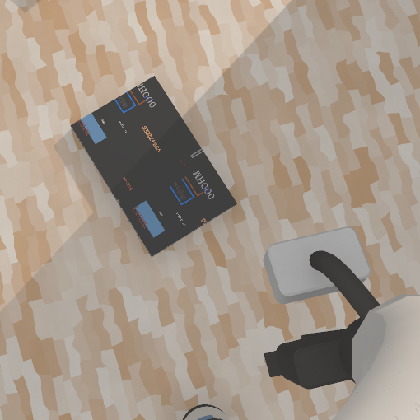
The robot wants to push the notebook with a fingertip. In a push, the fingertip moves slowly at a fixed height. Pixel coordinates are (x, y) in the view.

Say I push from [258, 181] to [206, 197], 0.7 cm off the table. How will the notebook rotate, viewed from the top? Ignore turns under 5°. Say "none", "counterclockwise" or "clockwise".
clockwise
